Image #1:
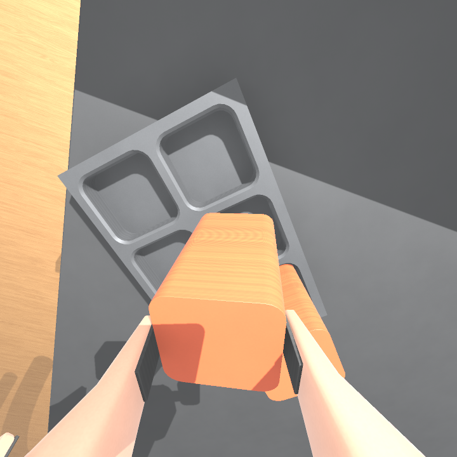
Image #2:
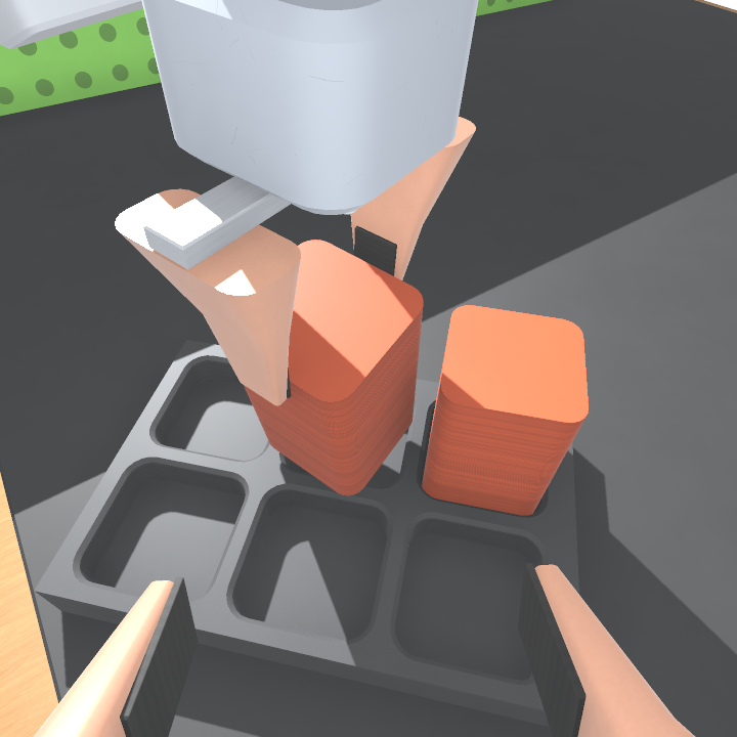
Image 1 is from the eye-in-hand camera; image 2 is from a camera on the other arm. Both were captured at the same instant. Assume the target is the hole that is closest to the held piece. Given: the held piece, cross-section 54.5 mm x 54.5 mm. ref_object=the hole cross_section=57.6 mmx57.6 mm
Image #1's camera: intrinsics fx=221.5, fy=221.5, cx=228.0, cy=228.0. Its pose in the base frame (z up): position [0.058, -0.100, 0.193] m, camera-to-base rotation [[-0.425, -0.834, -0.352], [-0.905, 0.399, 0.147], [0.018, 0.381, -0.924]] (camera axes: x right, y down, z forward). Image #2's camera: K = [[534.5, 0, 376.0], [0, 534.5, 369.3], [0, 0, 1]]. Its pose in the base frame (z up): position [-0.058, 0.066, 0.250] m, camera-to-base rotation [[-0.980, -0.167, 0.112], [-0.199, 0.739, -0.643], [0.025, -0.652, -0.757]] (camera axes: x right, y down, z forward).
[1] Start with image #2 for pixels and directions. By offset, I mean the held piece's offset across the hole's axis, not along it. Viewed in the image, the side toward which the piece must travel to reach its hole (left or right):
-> Right
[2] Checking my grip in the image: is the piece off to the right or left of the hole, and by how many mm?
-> Left, 4.7 mm
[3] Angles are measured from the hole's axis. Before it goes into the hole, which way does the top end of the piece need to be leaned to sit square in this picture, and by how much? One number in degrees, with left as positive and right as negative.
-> -3°
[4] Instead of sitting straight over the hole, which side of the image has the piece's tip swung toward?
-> Right
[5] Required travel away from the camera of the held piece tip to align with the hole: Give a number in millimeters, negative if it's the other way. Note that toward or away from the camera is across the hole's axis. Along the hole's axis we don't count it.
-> 6.9
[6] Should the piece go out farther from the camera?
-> Yes
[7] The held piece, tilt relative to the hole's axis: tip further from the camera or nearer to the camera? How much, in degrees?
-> 9° further
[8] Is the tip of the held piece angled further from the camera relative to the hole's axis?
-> Yes
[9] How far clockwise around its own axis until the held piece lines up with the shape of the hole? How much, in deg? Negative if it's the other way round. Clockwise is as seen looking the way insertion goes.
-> -24
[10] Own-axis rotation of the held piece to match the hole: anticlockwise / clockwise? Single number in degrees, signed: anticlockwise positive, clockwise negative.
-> 24
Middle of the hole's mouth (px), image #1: (245, 238)
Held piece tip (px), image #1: (236, 246)
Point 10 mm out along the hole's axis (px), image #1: (247, 243)
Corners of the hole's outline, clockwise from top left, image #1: (198, 223), (265, 192), (290, 252), (229, 277)
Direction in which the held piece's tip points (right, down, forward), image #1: [0.13, -0.43, 0.89]
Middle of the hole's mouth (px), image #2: (350, 427)
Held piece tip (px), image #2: (340, 425)
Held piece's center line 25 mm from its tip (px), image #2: (336, 400)
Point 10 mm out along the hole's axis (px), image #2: (350, 416)
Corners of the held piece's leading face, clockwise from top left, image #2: (330, 359), (419, 413), (352, 503), (260, 438)
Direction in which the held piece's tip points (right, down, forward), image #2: [0.02, 0.53, 0.85]
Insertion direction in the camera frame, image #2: [-0.02, 0.65, 0.76]
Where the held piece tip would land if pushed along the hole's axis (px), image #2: (341, 439)
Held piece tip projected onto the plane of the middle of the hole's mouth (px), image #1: (235, 239)
